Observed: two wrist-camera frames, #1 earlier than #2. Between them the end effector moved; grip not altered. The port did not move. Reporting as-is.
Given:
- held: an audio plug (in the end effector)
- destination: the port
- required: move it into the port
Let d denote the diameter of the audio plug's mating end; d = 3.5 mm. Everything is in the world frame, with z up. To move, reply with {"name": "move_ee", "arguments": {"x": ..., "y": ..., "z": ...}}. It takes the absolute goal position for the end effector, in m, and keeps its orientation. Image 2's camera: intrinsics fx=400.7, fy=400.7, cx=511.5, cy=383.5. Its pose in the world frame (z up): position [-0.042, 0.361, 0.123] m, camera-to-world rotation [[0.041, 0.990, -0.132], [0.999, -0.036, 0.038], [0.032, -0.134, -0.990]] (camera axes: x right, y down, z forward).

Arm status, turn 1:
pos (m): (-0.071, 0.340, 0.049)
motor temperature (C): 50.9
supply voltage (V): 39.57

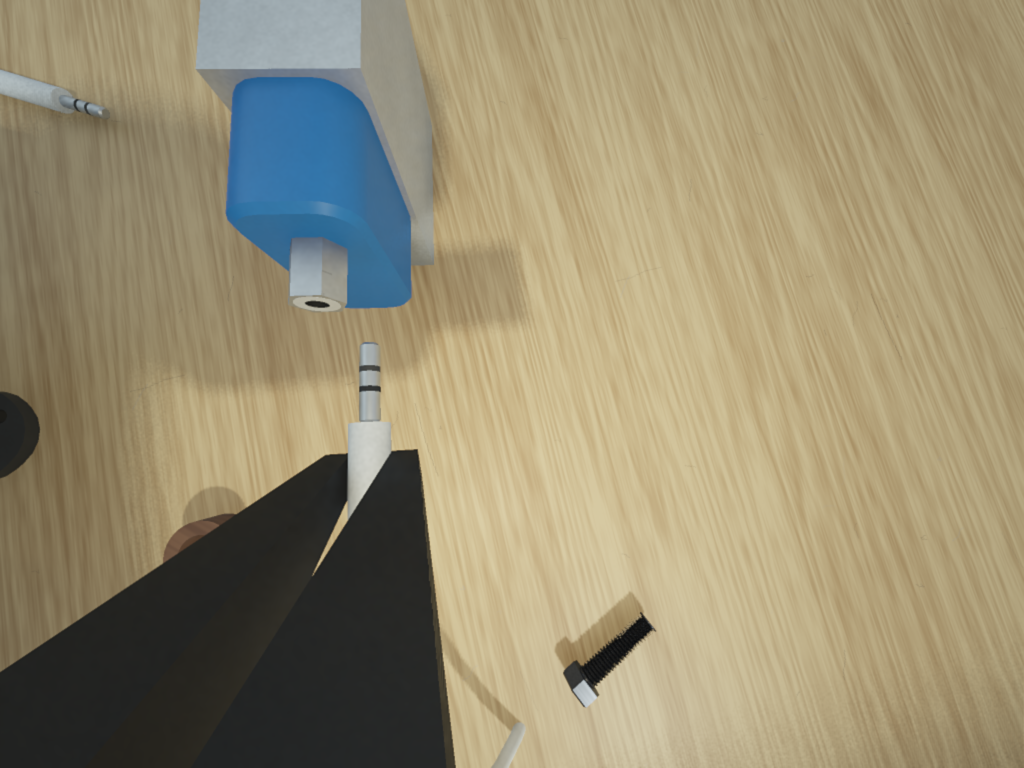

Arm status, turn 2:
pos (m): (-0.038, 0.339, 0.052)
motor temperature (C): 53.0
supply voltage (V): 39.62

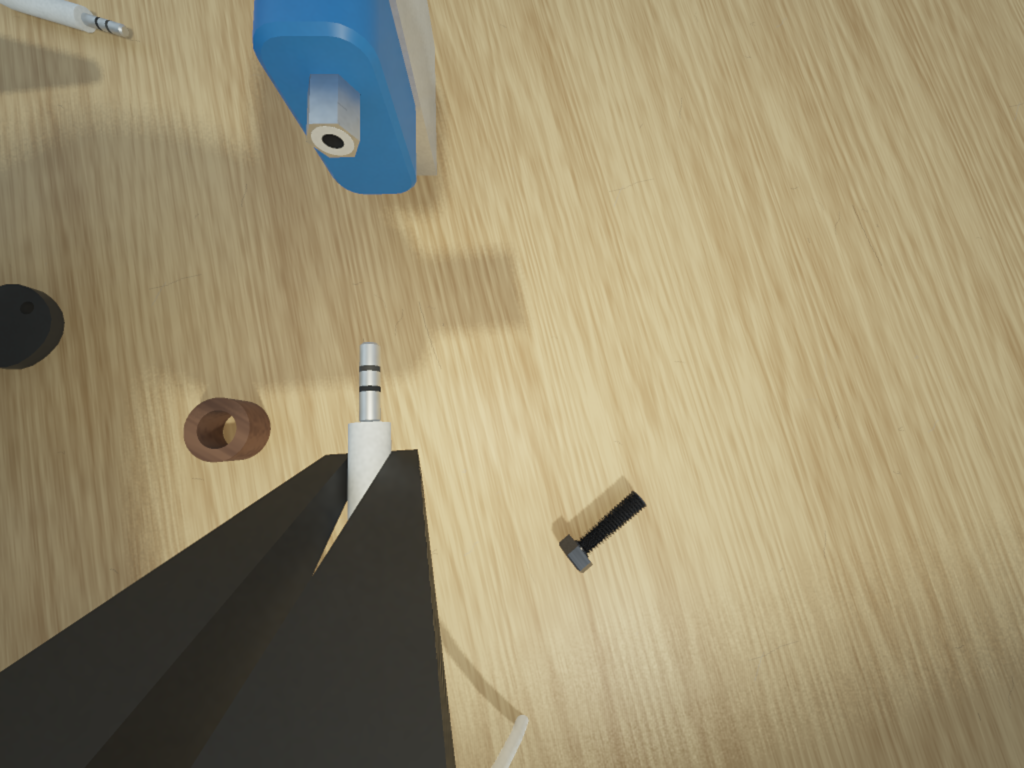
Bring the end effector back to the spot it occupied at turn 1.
{"name": "move_ee", "arguments": {"x": -0.071, "y": 0.340, "z": 0.049}}
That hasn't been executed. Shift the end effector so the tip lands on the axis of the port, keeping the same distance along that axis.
{"name": "move_ee", "arguments": {"x": -0.038, "y": 0.332, "z": 0.052}}
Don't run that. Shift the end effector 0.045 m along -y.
{"name": "move_ee", "arguments": {"x": -0.038, "y": 0.294, "z": 0.052}}
